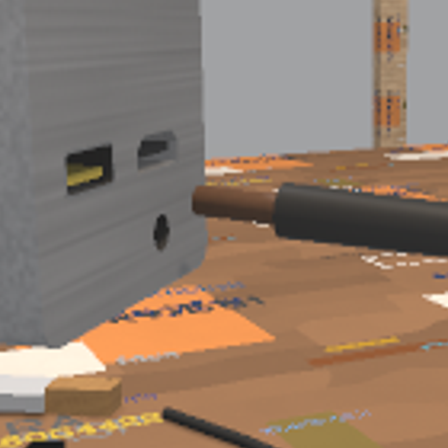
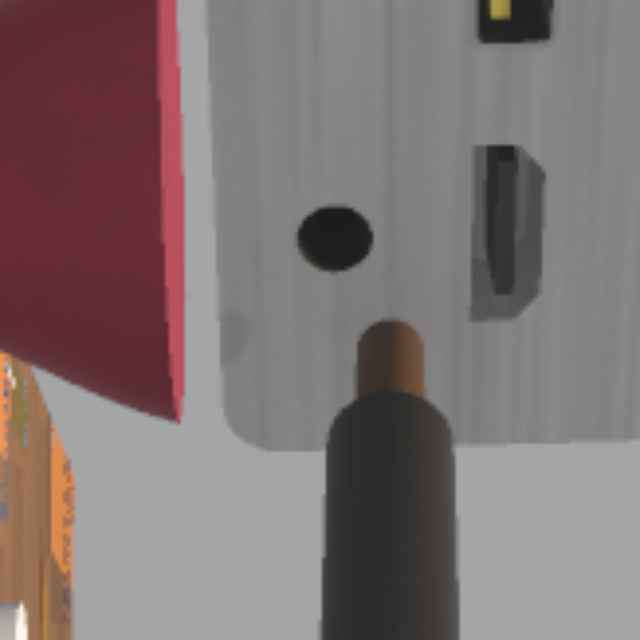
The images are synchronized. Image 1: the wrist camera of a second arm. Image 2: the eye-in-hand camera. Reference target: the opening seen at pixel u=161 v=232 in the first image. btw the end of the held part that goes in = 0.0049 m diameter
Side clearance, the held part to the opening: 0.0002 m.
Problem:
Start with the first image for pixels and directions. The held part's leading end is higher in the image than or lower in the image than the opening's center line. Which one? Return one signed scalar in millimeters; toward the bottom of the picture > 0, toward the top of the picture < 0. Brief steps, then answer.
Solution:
Leading end at (198, 200), opening at (161, 232)
Gap along the axis ≈ 3.0 mm
Pushed straight in, it lands at (180, 199)
Its miss has a component of 33.9 px toward the top of the picture
Scale that way ≈ 6.52 px/mm
Offset = 33.9 / 6.52 = 5.2 mm
Answer: -5.2
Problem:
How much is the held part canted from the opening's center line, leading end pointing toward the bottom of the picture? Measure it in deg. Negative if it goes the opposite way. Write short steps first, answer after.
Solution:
Leading end at (198, 200)
30 mm back along its center line: (382, 222)
If it were straight, that would be at (387, 206)
The difference has a component of 15.7 px toward the bottom of the picture
At about 6.83 px/mm, that's 15.7 / 6.83 = 2.3 mm
Its rear end leans asin(2.3 / 30) = 4° that way, so its leading end points toward the top of the picture
Answer: -4
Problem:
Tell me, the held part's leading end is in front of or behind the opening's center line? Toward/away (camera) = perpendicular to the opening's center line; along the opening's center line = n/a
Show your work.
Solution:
The first image: leading end at (198, 200), opening at (161, 232)
The second image: leading end at (390, 348), opening at (334, 239)
Let g be the gap along the axis, d the offset away from the first image's camera, and s the offset downward in the first image
s ≈ -5.2 mm
In the first image it looks 5.4 mm out along the axis: 0.92 g + 0.4 d + 0.01 s = 5.4
In the second image it looks 8.2 mm out along the axis: 0.5 g + 0.84 d - 0.21 s = 8.2
Solving: g = 3.0 mm, d = 6.7 mm
Answer: behind
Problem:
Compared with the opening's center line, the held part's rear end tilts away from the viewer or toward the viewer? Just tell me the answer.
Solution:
toward
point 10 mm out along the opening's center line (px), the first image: (224, 235)
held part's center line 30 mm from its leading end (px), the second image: (390, 573)
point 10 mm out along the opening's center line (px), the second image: (340, 311)
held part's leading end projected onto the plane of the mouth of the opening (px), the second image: (387, 326)
